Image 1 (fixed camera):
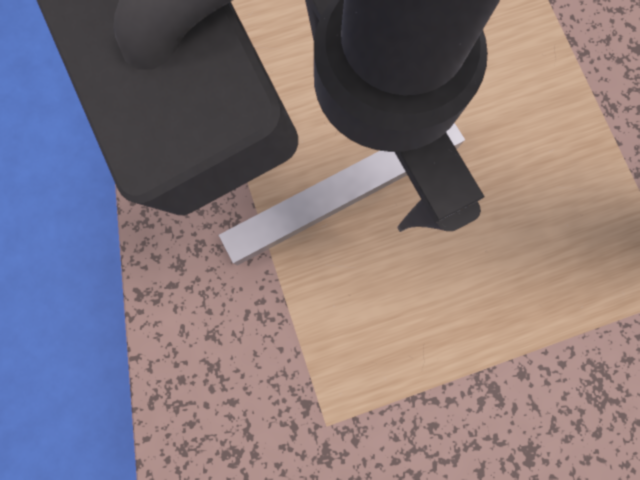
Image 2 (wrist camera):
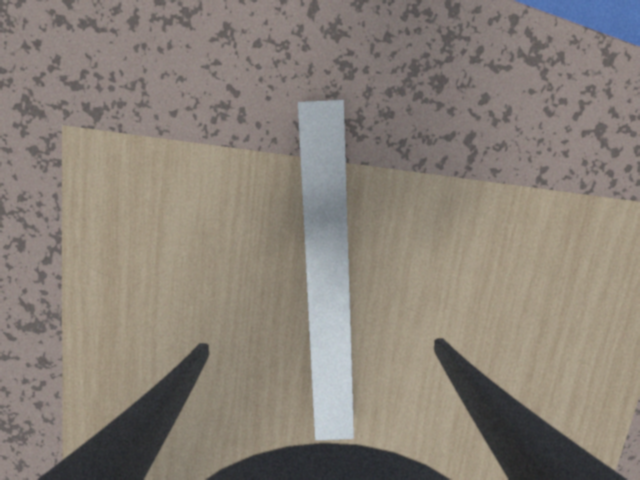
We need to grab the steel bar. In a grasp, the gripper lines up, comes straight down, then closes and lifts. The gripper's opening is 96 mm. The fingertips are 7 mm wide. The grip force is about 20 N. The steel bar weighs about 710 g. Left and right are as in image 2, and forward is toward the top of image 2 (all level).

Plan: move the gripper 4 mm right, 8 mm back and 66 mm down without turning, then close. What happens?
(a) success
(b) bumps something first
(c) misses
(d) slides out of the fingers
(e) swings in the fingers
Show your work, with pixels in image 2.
Open fingertips: (248, 309) and (406, 306)
Their height above the table: 15 mm
Way in: clear.
The fingers overlap it by 3 mm from their tips.
Width at the pads: 24 mm
Once gripped, the pads press on it head-on.
Weight: about 710 g
Center of mass: (327, 280), 15 mm horizontally from the middle of where it's gripped
The pads can hold that.
Answer: a

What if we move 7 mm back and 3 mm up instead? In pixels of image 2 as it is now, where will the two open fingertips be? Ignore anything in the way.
(207, 369) and (435, 365)

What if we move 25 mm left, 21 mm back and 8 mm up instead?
(147, 404) and (377, 400)

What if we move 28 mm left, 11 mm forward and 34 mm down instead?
(172, 297) and (360, 293)

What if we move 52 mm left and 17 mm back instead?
(92, 385) and (313, 381)

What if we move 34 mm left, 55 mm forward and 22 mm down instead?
(141, 215) and (351, 211)

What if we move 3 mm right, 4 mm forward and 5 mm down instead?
(219, 336) and (438, 332)
